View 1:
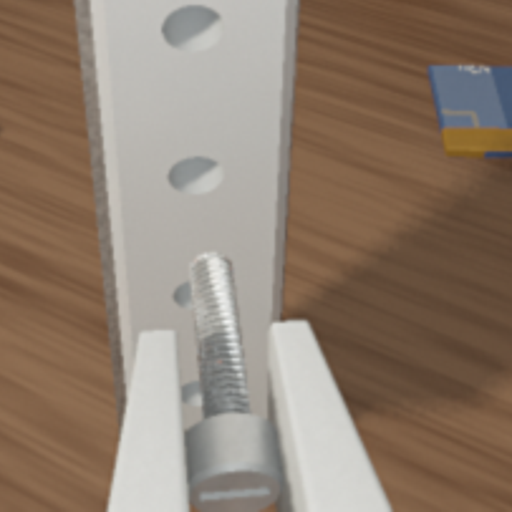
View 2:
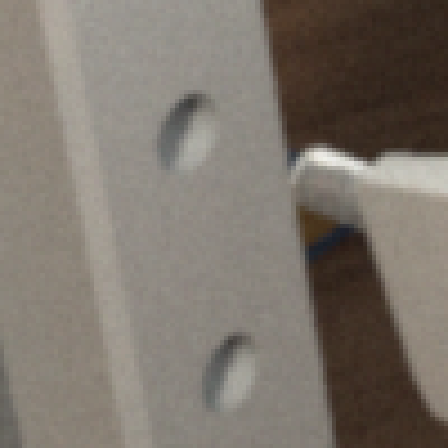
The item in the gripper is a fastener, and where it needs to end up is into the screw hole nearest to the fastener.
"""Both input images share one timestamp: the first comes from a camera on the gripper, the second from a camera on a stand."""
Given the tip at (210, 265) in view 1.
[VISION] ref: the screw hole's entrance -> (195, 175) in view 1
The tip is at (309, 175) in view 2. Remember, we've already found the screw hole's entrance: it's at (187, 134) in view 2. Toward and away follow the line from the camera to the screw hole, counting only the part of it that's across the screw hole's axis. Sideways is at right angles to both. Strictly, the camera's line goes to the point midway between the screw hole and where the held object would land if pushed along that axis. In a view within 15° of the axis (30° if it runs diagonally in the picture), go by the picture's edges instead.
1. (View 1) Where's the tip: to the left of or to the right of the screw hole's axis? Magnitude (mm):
Right, 1 mm
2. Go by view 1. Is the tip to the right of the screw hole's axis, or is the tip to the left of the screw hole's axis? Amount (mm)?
Right, 1 mm
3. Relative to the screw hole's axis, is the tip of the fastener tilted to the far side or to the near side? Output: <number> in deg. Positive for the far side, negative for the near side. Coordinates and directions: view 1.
0
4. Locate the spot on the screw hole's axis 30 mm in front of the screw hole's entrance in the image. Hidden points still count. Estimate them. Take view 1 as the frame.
(225, 501)
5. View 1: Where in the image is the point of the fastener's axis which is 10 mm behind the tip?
(222, 371)
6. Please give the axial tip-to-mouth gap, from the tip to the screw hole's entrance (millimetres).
10 mm
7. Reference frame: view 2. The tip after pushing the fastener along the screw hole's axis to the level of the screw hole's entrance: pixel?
(194, 130)
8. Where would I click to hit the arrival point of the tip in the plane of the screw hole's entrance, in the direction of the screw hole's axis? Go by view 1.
(201, 175)
